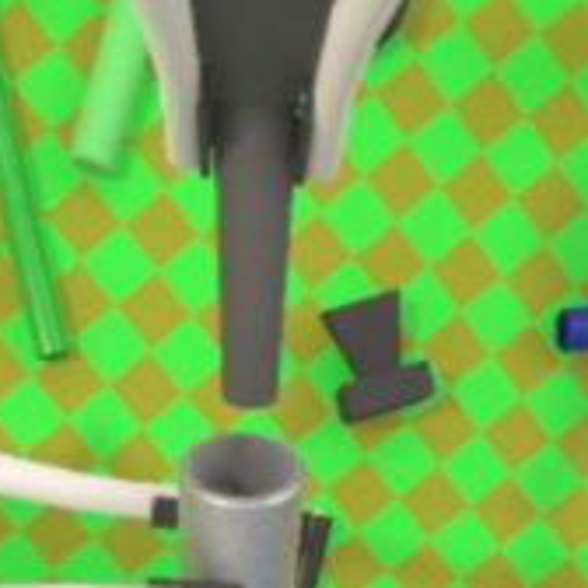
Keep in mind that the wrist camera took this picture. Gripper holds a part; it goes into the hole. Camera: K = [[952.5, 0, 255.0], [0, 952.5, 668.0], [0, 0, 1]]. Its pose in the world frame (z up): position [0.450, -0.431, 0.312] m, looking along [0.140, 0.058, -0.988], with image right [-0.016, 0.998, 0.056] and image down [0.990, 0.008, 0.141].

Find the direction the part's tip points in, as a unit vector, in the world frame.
[0.79, 0.02, -0.61]
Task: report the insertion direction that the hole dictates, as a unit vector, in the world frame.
[0.78, 0.00, -0.63]
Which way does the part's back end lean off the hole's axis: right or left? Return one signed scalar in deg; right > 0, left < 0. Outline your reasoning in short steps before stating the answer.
Tip at [249, 394]
50 mm back along its center line: [258, 14]
If it were straight, that would be at [268, 17]
The difference has a component of 10.6 px left
At about 8.44 px/mm, that's 10.6 / 8.44 = 1.3 mm
Its back end leans asin(1.3 / 50) = 1° that way, so its tip points right
Answer: -1
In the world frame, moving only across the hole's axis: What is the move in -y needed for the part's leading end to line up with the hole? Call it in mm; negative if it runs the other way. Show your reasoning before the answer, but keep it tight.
Move right ≈ -0.7 mm, along [0.03, 1.00, 0.04]
Move away from the camera ≈ -16.4 mm, along [-0.62, 0.05, -0.78]
y: -0.7 × 1.0 + -16.4 × 0.05 = -1.5 mm
Answer: 1.5
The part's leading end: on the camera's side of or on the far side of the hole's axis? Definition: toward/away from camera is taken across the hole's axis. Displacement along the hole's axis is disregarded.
far side
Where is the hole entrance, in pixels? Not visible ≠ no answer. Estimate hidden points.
[241, 465]
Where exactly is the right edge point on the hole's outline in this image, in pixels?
[293, 468]
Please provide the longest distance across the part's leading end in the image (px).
57
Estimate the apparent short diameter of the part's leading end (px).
29
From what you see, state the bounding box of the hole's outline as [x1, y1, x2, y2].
[190, 436, 293, 496]
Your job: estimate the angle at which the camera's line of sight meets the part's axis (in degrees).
61
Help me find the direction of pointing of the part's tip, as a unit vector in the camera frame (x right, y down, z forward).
[-0.02, 0.70, 0.71]
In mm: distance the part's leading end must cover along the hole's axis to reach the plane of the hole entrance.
1.9 mm
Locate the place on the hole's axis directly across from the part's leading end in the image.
[242, 454]
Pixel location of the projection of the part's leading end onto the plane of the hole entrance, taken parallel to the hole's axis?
[249, 405]
